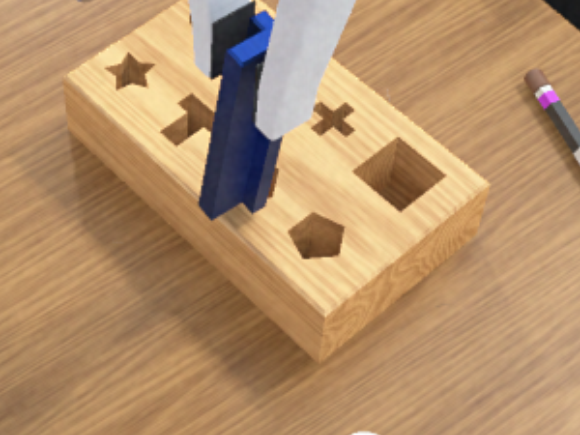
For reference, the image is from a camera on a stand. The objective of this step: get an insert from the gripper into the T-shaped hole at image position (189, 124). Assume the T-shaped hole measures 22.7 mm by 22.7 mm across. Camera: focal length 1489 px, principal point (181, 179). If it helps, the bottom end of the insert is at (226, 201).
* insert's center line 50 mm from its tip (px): (242, 127)
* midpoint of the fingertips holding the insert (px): (252, 89)
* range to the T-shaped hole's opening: 59.1 cm
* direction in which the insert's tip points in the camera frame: [-0.09, 0.53, 0.84]
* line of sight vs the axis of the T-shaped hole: 38°
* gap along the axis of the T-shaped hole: 5 mm
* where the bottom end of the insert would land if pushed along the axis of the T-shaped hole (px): (226, 208)

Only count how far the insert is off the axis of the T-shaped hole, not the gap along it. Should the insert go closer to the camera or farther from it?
Farther

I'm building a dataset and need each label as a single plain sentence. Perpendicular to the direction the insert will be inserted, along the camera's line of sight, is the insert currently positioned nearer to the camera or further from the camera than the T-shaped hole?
It is positioned nearer to the camera.

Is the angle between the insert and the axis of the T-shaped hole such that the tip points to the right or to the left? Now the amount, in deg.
left, 5°

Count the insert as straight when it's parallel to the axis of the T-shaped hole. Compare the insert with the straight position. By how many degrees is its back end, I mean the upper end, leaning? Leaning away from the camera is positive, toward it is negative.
-4°

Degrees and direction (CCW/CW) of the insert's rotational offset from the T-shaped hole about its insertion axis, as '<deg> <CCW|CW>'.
5 CW

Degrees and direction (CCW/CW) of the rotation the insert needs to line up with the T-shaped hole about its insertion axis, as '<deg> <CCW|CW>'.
5 CCW
